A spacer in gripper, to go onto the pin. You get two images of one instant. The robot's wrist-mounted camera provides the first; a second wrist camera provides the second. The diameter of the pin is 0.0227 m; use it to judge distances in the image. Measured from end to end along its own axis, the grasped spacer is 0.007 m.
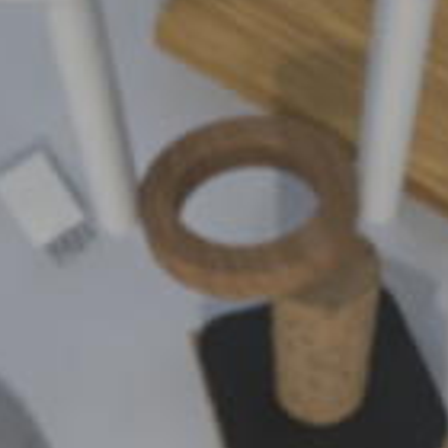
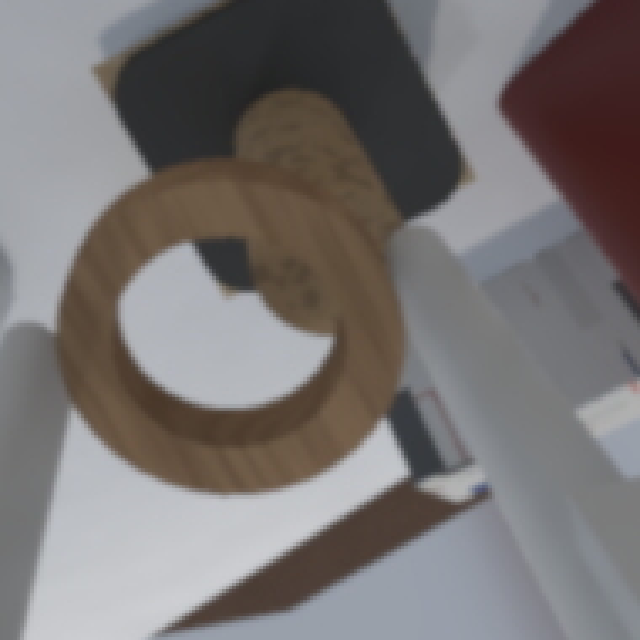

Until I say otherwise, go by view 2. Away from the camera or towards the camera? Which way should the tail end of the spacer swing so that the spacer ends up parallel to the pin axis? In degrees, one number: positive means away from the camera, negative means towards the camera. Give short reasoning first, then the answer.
Leading end at (227, 311)
10 mm back along its center line: (228, 360)
If it were straight, that would be at (231, 361)
The difference has a component of 1.5 px towards the camera
At about 7.89 px/mm, that's 1.5 / 7.89 = 0.2 mm
Its tail end leans asin(0.2 / 10) = 1° that way, so its leading end points away from the camera
=> 1
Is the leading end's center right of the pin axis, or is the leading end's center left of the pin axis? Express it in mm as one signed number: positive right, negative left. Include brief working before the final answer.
Leading end at (227, 311), pin at (333, 264)
Gap along the axis ≈ 10.9 mm
Pushed straight on, it lands at (224, 267)
Its miss has a component of 106.8 px left
Scale that way ≈ 7.2 px/mm
Offset = 106.8 / 7.2 = 14.8 mm
=> -14.8
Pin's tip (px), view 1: (326, 264)
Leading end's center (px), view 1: (250, 217)
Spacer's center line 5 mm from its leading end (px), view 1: (248, 197)
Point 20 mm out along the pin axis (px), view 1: (329, 189)
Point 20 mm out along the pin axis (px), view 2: (363, 353)
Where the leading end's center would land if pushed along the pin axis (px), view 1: (253, 256)
